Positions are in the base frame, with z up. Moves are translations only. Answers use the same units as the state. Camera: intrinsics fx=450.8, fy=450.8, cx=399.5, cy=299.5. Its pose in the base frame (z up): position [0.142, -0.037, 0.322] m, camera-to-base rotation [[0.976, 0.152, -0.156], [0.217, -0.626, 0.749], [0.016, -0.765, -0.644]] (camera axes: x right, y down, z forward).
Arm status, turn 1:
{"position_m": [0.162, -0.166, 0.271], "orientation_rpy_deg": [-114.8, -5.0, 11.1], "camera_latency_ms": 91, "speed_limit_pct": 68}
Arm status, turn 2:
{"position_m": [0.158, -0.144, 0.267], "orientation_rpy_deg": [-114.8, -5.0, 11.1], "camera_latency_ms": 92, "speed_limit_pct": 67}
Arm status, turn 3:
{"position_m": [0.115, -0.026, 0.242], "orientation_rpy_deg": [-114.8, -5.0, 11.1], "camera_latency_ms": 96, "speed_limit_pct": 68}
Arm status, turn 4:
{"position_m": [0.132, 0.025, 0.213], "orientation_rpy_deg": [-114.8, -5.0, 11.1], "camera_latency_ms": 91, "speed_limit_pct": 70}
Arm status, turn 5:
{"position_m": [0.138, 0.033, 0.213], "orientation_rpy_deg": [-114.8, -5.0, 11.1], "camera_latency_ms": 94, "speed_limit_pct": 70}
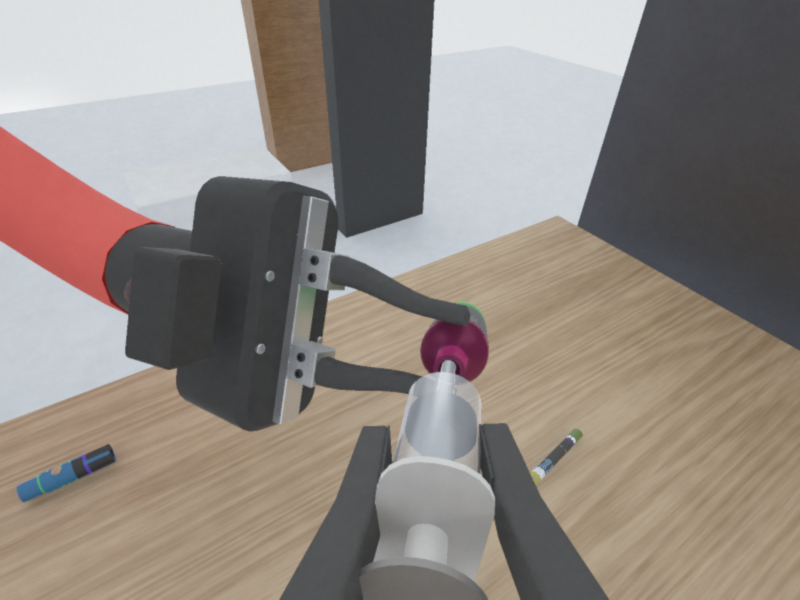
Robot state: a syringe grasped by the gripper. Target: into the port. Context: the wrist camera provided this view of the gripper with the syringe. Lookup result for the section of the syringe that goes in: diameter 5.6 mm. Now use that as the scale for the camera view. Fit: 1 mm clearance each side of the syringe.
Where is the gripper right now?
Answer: [0.138, 0.033, 0.213]

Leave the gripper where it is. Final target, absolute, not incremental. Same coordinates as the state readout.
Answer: [0.138, 0.033, 0.213]

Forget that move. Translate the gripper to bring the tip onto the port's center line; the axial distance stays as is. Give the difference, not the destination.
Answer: [0.000, -0.001, -0.002]
